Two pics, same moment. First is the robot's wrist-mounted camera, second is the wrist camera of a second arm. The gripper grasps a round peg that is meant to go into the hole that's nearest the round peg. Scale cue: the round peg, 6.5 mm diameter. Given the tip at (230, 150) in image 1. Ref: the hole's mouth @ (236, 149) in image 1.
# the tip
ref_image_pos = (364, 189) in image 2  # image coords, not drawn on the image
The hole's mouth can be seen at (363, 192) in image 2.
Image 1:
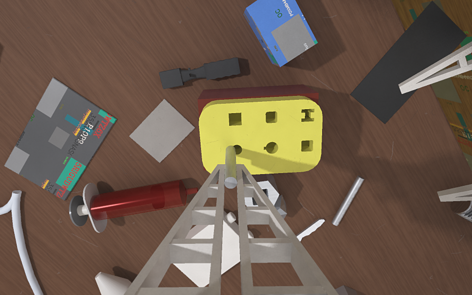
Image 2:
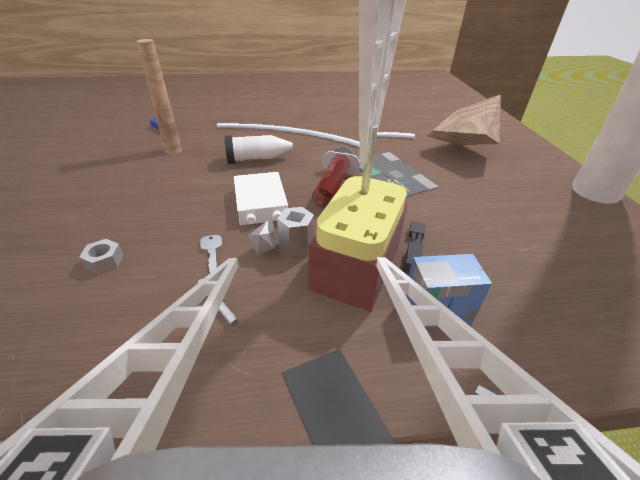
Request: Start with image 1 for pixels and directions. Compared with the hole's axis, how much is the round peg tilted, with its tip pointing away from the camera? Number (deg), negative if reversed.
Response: 0.0

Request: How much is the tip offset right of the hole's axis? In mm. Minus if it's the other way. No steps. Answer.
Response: -4.1

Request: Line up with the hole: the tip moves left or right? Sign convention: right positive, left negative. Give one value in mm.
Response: 4.1
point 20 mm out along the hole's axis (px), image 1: (237, 160)
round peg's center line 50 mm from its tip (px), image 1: (230, 182)
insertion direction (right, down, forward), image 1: [-0.02, -0.31, 0.95]
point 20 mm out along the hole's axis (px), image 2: (365, 169)
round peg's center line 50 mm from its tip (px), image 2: (372, 127)
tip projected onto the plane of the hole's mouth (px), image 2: (364, 190)
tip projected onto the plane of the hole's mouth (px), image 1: (230, 149)
